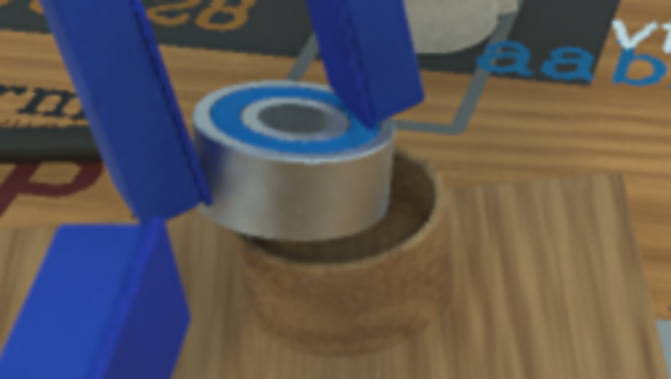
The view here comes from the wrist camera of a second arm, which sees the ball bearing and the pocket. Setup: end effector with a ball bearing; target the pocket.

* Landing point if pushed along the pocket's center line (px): (293, 217)
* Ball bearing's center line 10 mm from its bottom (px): (294, 135)
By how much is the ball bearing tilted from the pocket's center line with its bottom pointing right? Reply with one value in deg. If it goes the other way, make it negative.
-12
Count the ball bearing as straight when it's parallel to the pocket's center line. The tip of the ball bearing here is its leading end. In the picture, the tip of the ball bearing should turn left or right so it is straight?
right
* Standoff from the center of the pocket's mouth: 4.1 mm
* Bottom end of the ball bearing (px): (290, 195)
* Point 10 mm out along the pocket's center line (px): (331, 148)
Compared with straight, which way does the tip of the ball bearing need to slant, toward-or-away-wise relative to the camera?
Away from the camera
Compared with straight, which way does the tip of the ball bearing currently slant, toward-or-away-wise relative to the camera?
Toward the camera
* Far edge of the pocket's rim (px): (329, 146)
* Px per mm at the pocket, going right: 6.6
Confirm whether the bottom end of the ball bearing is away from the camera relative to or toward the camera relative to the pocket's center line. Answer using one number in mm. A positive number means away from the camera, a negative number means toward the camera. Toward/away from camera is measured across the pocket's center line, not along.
-2.3
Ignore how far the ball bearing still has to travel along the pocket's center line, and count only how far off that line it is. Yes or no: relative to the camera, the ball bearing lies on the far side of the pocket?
No
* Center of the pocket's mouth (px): (339, 201)
